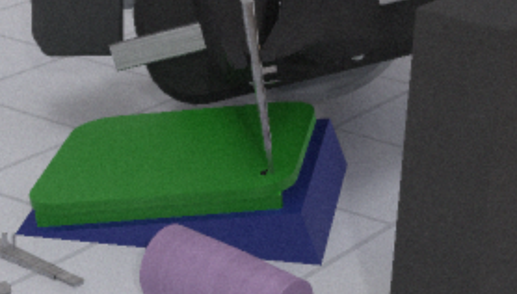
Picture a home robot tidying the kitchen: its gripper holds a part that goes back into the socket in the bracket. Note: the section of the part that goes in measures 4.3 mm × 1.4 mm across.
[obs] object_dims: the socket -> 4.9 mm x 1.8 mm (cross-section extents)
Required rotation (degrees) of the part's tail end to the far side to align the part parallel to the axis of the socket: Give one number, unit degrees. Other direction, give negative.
0
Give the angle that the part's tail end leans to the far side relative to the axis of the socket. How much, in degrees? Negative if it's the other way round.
0
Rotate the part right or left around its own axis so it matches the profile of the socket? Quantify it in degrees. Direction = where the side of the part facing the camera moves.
Can't tell exactly from this view: probably between 47 degrees left and 11 degrees right. A closer look or another angle would help.
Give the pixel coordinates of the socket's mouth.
(263, 172)
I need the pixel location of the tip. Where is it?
(271, 171)
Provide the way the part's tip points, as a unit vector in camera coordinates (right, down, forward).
[0.14, 0.88, 0.45]
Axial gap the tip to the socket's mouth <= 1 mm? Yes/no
Yes
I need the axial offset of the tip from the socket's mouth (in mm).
0.1
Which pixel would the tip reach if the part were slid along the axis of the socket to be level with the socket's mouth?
(271, 172)
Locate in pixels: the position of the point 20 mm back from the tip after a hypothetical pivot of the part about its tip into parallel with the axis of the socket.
(261, 104)
